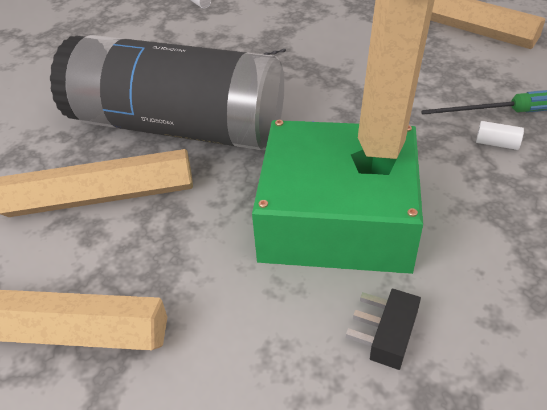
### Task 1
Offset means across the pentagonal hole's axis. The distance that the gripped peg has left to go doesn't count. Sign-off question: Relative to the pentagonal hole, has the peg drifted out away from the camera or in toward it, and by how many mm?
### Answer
Out away from the camera, 2.7 mm

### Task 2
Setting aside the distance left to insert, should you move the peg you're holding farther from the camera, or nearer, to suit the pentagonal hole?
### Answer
Nearer

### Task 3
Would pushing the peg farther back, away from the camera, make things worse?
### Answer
Yes

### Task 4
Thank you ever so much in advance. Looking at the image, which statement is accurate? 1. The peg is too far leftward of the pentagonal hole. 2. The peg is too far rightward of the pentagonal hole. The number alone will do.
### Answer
2

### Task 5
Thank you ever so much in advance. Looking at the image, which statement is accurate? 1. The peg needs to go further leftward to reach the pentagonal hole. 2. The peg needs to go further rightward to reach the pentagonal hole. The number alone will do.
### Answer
1

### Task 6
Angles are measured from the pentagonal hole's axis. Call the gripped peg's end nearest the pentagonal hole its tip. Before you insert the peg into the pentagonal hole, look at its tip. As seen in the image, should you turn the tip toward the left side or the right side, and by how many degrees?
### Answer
The right side, 2 degrees

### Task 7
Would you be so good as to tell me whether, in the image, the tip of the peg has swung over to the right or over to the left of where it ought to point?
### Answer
It has swung 2° over to the left.

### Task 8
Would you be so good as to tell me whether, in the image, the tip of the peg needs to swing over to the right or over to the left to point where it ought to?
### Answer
It needs to swing 2° over to the right.
